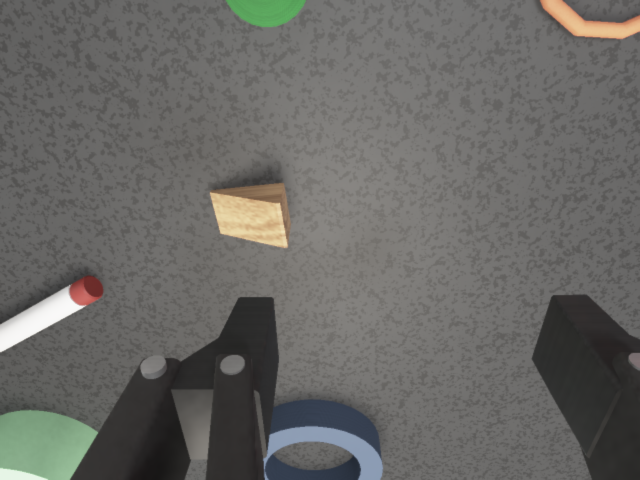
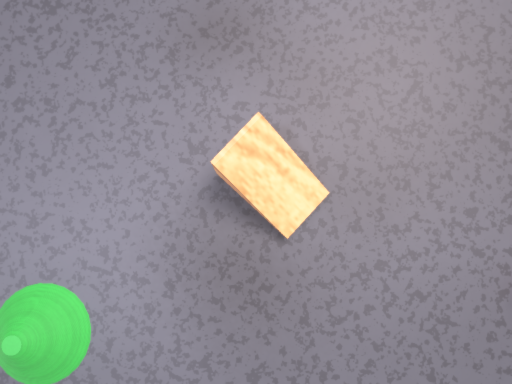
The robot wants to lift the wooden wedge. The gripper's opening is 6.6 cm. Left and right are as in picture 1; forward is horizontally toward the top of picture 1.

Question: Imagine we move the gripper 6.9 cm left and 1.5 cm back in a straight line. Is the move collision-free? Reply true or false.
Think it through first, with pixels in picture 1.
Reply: Path of the gripper's tip: [408, 329] to [146, 370]
Height above the table: 14.5 cm to 14.5 cm
Nothing is in the way.
Answer: true
